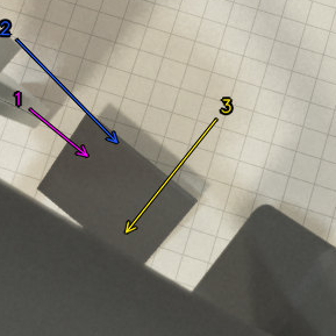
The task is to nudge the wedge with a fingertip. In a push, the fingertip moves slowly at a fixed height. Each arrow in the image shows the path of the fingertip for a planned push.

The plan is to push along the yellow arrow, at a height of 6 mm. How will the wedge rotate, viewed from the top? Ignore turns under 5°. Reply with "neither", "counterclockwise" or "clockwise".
clockwise
